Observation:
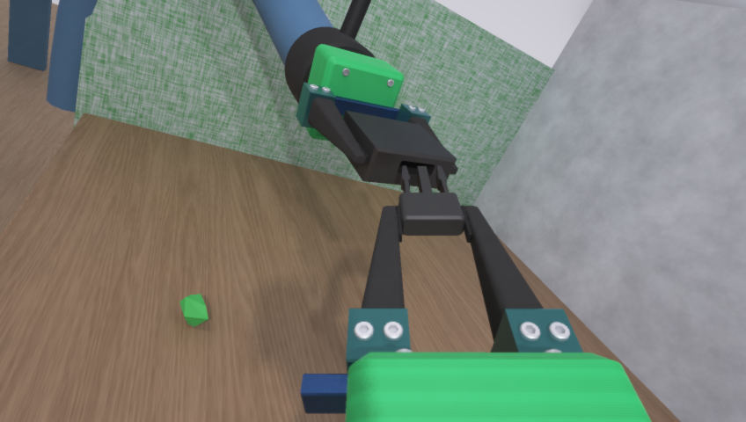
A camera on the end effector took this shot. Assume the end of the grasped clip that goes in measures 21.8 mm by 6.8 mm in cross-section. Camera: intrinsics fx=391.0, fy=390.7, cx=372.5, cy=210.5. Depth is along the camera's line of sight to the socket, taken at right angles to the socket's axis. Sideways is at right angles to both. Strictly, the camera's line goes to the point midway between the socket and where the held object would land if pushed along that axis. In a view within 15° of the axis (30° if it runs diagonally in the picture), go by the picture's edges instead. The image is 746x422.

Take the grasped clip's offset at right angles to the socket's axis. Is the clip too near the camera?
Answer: Yes

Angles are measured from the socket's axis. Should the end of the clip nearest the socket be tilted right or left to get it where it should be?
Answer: left

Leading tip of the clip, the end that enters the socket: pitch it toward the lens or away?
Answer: Toward the lens

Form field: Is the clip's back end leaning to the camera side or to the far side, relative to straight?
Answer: The back end leans 17° to the camera side.

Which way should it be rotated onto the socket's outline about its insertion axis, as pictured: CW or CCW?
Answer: CW

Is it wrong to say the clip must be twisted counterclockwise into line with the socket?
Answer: Yes
